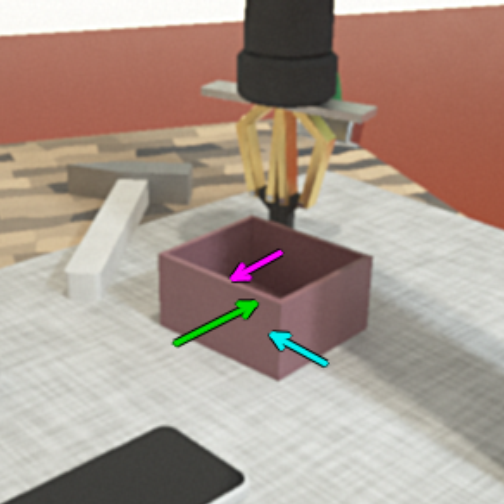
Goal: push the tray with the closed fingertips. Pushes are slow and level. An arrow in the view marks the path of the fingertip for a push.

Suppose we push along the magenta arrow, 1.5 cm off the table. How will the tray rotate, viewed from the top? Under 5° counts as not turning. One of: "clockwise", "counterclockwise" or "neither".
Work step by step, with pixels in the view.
The push goes from [280, 252] to [233, 278].
In the view, it goes mostly left.
The center of mass is at [264, 299]. Projected to the push's height, it's at [263, 306].
The push's line passes above the center of mass.
Pushing left, above the center of mass, turns it counterclockwise.
Answer: counterclockwise
